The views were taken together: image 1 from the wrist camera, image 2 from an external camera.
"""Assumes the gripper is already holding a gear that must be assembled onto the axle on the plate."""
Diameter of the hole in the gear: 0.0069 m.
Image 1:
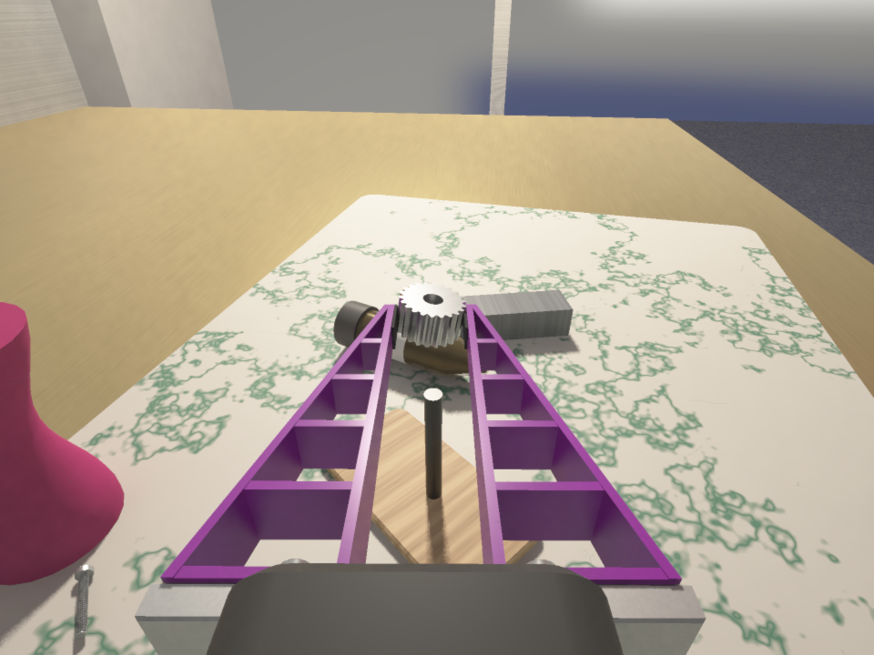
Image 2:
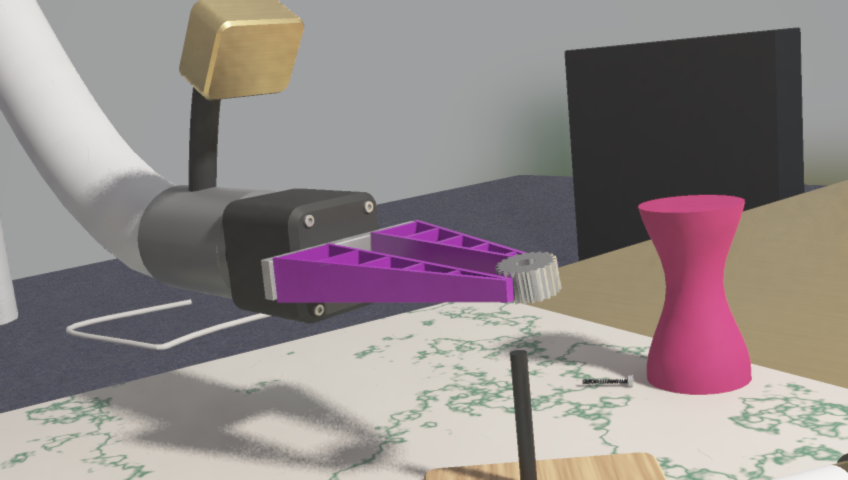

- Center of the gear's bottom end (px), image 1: [428, 328]
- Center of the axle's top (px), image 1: [433, 394]
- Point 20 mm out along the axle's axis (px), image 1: [432, 348]
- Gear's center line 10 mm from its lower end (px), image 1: [432, 303]
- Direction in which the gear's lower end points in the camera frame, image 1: [-0.15, 0.82, 0.55]
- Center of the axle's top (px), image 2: [518, 352]
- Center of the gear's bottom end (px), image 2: [531, 292]
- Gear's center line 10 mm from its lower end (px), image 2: [526, 266]
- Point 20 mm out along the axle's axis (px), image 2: [514, 300]
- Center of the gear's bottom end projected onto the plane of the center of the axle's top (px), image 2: [536, 353]
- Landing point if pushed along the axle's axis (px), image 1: [428, 381]
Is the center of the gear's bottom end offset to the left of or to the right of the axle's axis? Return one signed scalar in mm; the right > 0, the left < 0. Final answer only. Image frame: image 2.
6.4
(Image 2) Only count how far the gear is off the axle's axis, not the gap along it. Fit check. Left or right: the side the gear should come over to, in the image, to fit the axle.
Left
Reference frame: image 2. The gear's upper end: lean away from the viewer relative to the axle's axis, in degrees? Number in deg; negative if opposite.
-7
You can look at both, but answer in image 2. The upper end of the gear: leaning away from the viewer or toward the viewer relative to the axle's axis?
Toward
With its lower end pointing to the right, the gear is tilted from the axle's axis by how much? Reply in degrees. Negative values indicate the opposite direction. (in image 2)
6
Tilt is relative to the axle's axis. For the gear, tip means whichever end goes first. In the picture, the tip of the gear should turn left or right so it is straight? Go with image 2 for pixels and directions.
left
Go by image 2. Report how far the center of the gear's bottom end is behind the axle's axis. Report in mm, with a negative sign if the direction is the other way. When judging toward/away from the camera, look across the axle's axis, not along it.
-3.0
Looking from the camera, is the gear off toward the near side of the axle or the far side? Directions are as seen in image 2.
Near side
